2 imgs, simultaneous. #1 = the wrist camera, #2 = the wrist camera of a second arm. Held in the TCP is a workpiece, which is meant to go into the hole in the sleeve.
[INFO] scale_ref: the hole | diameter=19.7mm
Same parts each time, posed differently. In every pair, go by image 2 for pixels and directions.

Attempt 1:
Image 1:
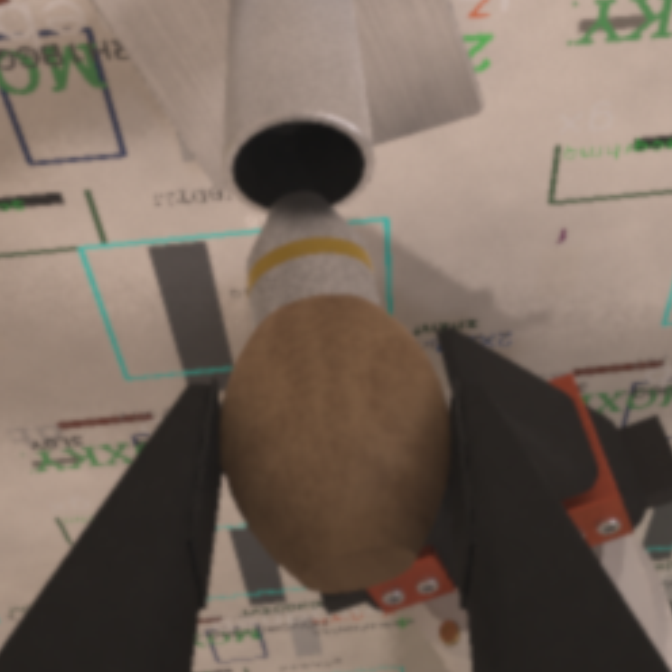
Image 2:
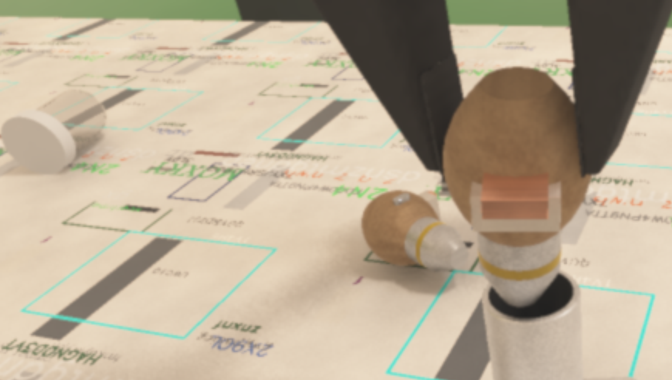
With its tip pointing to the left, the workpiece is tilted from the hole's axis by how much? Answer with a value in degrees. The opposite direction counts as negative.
3
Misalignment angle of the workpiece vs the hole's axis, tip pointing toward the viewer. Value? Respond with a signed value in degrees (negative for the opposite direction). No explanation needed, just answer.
-6
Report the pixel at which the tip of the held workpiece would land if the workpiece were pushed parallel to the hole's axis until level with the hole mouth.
(521, 305)

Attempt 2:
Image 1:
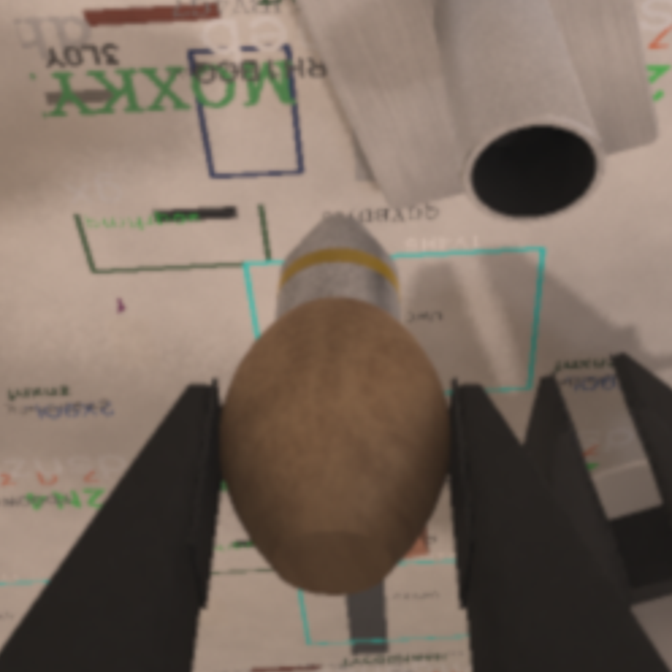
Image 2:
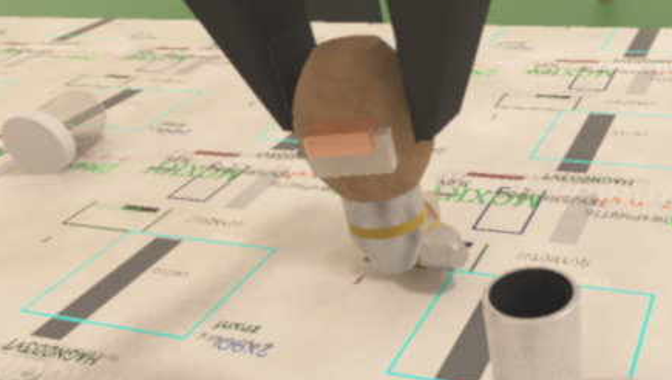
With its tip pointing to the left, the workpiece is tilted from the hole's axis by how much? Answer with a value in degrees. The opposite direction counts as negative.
0
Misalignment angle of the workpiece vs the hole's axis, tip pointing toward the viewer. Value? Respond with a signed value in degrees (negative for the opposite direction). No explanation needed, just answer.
3
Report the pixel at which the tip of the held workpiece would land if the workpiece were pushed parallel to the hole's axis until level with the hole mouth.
(402, 287)
